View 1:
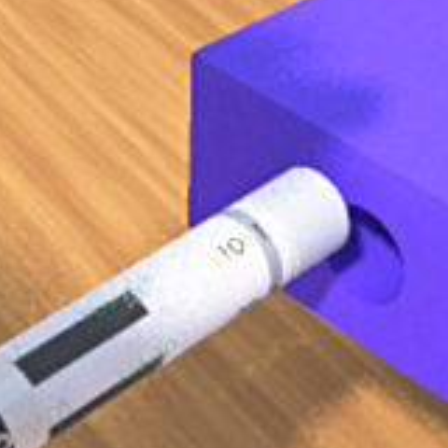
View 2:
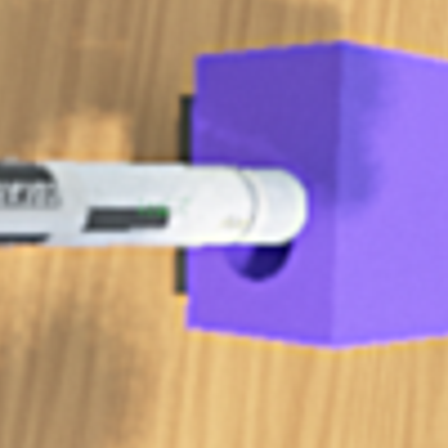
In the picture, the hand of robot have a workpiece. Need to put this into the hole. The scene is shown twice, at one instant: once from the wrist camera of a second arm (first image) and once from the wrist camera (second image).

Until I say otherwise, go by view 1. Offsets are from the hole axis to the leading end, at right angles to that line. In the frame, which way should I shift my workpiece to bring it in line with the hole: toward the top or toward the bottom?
bottom
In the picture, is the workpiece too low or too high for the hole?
It's too high in the picture.
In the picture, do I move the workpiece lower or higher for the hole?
Move it lower in the picture.
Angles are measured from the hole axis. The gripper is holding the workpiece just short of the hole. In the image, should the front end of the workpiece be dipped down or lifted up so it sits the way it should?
down
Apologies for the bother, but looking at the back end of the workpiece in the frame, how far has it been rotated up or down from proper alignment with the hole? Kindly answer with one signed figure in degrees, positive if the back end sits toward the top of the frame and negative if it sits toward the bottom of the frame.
-1.8°
